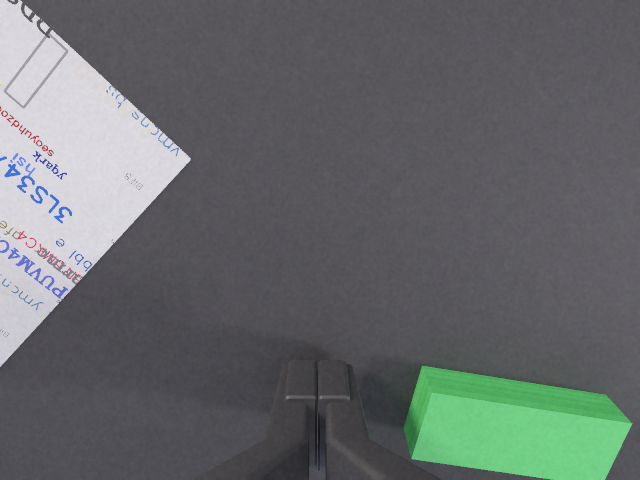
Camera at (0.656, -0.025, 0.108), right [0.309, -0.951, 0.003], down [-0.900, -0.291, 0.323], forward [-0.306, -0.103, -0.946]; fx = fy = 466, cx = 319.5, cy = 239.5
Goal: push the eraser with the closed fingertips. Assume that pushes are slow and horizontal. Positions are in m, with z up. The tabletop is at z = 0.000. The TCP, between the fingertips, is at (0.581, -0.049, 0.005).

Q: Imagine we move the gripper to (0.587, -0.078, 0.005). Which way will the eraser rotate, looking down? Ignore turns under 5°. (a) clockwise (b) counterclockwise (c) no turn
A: c

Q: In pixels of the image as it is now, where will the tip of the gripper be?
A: (428, 404)
